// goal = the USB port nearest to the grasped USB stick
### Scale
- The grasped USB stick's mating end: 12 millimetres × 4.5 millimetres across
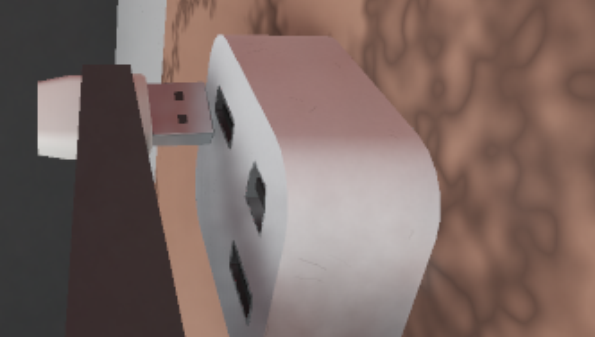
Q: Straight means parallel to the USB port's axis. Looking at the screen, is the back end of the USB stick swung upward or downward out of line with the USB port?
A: downward
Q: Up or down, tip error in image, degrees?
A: Up 2°
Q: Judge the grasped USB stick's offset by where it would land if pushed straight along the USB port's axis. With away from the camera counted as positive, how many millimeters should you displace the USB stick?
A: -4 mm
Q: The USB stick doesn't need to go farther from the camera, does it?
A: No, it doesn't.
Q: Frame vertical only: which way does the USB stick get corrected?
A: Toward the bottom
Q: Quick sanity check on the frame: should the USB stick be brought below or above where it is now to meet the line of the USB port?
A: Below
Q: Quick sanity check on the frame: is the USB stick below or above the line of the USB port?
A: Above
